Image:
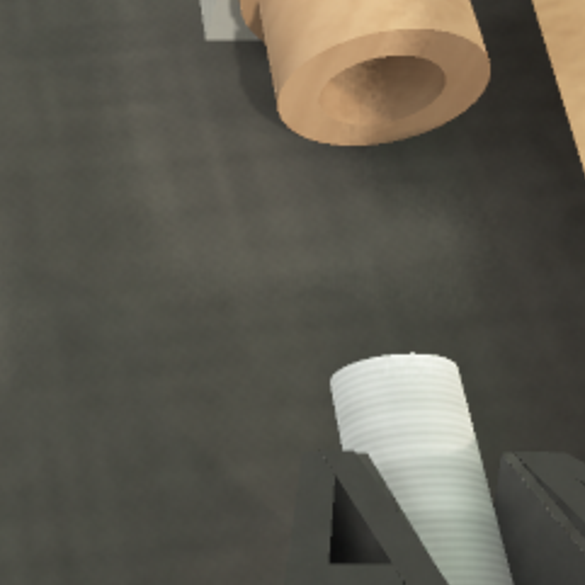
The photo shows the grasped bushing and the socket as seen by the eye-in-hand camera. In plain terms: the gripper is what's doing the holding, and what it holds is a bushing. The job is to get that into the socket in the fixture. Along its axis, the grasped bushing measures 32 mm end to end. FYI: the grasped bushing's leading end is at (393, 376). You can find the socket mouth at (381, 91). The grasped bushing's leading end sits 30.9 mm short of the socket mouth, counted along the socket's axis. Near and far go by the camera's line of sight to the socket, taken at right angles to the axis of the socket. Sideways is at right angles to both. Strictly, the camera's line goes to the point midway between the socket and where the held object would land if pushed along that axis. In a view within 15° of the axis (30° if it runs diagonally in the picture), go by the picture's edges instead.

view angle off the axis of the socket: 57°
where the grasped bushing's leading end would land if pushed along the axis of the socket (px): (328, 84)
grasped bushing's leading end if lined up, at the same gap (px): (454, 382)
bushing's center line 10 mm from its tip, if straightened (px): (419, 496)
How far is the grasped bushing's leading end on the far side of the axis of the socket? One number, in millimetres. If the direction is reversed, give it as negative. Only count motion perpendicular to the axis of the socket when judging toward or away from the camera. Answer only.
-3.4
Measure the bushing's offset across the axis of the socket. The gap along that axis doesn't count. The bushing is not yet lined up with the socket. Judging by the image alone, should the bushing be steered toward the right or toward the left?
Toward the right
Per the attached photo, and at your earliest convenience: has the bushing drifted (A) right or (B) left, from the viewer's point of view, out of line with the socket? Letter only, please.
B
